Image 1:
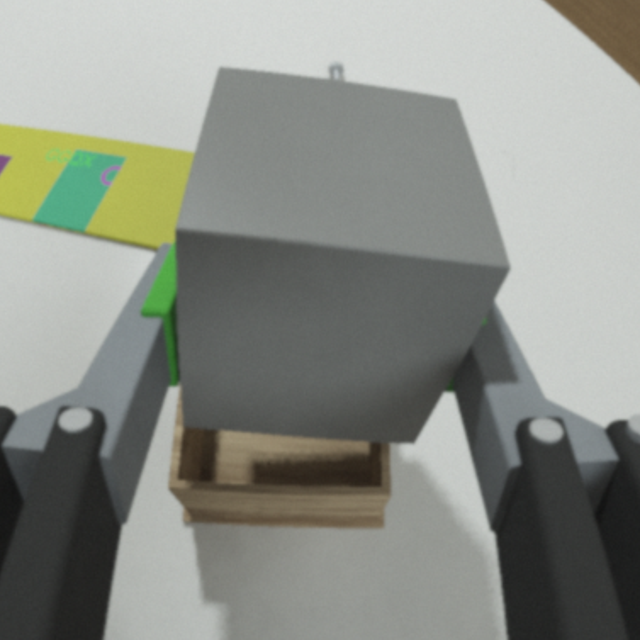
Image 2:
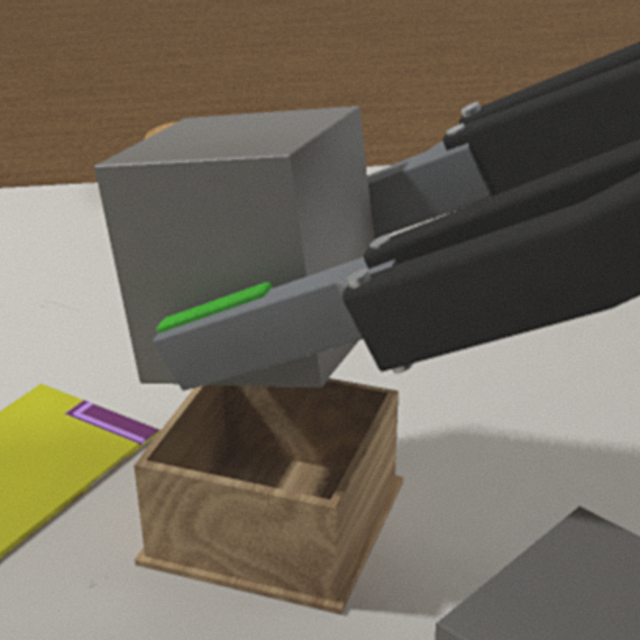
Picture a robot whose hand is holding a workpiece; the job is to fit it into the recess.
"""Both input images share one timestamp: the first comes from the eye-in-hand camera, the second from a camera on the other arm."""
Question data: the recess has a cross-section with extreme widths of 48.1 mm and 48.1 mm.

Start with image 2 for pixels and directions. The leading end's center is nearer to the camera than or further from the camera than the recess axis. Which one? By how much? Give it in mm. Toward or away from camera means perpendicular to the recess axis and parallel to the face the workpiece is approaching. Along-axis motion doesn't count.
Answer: 6 mm further

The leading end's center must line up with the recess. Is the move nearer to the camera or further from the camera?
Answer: Nearer

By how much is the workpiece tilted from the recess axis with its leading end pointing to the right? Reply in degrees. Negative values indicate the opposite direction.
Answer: 7

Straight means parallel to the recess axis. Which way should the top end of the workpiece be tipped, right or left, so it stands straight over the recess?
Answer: It should be tipped right.

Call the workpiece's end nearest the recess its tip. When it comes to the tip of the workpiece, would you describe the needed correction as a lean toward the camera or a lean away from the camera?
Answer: Away

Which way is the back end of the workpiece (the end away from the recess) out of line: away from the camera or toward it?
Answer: Away from the camera
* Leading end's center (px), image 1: (302, 344)
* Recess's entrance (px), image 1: (282, 391)
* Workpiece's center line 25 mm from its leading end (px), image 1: (319, 266)
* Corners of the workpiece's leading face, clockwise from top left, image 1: (209, 259), (396, 278), (413, 445), (182, 427)
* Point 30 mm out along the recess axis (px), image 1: (277, 334)
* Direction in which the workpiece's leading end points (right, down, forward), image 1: [-0.15, 0.67, 0.73]
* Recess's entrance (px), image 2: (271, 425)
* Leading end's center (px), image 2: (265, 347)
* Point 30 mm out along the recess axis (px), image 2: (268, 323)
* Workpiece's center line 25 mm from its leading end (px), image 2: (250, 251)
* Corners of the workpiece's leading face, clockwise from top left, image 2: (139, 384), (218, 314), (382, 314), (321, 388)
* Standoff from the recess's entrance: 20 mm
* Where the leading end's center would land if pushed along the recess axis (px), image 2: (267, 412)
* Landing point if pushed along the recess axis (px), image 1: (302, 380)
